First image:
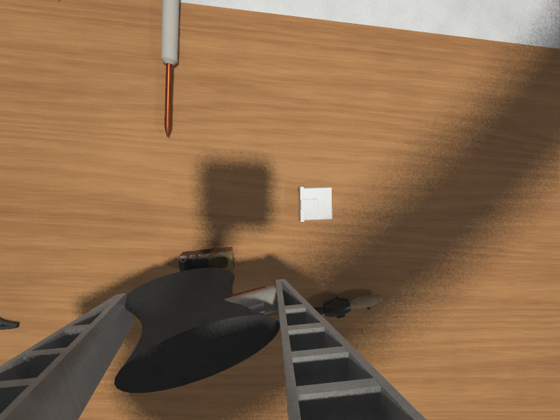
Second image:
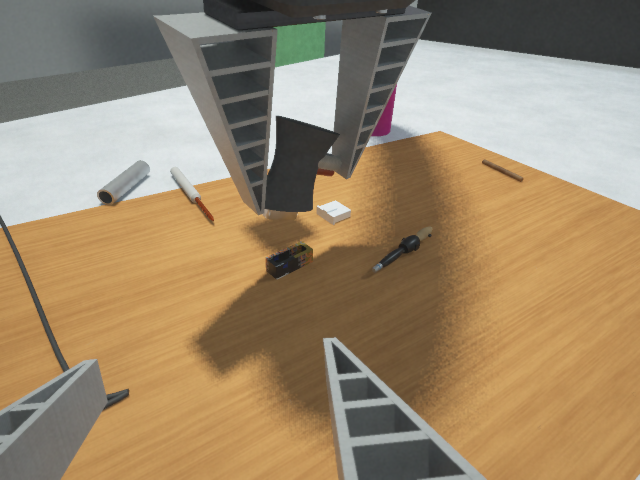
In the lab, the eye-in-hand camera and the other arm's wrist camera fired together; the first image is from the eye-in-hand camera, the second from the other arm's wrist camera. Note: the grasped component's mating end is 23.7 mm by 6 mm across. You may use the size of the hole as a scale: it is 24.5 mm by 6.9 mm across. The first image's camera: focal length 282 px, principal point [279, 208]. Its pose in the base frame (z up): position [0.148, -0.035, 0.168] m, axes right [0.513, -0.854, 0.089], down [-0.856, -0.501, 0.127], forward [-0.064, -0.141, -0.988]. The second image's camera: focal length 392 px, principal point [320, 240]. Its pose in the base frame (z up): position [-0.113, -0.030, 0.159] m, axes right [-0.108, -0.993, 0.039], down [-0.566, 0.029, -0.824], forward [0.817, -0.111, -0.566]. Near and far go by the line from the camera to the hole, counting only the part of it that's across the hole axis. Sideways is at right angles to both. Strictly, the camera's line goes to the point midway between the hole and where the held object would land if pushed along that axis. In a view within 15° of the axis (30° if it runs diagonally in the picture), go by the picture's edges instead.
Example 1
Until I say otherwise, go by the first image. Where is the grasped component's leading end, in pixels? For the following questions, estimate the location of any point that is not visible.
[180, 283]
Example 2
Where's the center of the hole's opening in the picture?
[206, 264]
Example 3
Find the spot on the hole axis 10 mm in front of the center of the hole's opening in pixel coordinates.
[203, 270]
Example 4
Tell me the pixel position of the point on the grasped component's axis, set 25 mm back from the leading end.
[189, 306]
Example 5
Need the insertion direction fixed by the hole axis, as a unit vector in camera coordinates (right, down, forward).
[-0.09, -0.13, 0.99]
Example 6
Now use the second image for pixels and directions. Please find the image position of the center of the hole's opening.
[289, 253]
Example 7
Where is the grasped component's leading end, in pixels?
[279, 217]
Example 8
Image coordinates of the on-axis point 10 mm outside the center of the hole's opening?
[289, 240]
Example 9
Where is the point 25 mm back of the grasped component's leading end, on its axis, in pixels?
[292, 177]
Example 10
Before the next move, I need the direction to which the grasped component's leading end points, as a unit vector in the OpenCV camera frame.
[-0.34, 0.88, 0.34]
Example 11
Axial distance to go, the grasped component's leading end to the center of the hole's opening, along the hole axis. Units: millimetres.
28.9 mm
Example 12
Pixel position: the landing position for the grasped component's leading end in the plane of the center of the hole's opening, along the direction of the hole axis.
[280, 256]
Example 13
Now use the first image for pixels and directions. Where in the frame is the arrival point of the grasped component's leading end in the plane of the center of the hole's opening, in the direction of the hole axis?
[193, 263]
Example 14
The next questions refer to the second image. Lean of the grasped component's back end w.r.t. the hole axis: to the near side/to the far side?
Far side
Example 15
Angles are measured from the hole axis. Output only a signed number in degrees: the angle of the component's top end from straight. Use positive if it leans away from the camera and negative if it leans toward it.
11.8
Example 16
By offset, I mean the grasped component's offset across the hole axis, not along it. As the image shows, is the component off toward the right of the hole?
No
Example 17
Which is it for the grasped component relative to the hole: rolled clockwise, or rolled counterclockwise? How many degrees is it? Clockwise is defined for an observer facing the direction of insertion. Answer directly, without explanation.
0.0°
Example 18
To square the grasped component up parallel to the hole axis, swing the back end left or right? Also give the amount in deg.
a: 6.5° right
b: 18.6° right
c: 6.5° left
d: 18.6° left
d
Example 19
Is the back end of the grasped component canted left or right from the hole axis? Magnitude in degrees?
18.6° right
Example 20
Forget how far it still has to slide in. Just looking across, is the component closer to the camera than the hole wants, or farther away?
closer
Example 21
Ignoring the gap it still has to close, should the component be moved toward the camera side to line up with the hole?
No
